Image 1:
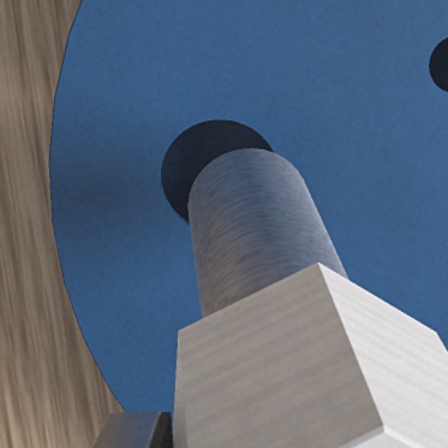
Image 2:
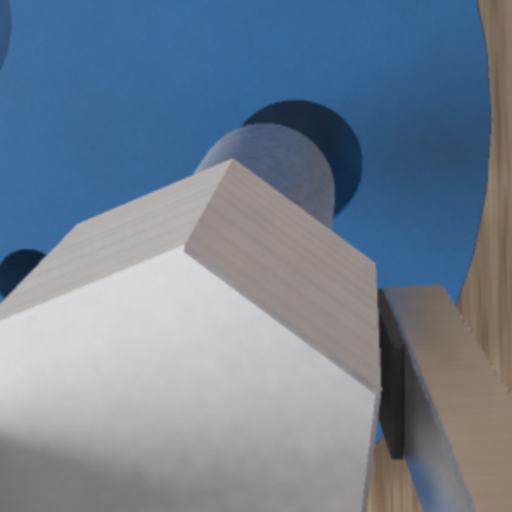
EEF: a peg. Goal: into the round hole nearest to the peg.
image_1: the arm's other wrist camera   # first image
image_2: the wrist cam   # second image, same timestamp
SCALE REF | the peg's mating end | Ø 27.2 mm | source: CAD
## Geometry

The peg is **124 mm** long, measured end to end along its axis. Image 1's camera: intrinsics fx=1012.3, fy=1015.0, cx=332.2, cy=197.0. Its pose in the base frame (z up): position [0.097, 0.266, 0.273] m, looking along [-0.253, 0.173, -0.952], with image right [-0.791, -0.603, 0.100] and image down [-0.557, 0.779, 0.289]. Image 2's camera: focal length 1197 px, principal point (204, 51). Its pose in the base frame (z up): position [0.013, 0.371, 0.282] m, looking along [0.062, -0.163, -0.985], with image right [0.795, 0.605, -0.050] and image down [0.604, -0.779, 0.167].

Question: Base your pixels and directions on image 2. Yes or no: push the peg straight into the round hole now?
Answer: No. Swing the peg's rear end 4.3° right and 4.1° farther from the camera, pivoting on its tip. Move the peg 6 mm right and 1 mm farther from the camera. Then push it straight in.
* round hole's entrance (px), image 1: (220, 177)
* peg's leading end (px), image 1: (248, 206)
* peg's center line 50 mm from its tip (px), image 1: (277, 305)
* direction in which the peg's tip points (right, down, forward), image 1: [-0.18, -0.35, 0.92]
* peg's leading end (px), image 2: (265, 191)
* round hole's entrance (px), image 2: (295, 165)
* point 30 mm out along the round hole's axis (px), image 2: (299, 207)
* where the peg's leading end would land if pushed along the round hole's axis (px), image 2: (265, 162)
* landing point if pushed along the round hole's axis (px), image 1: (246, 179)

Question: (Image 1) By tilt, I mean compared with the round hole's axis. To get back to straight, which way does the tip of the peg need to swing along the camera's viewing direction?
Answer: Away from the camera

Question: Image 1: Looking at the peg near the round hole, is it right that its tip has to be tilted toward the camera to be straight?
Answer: No
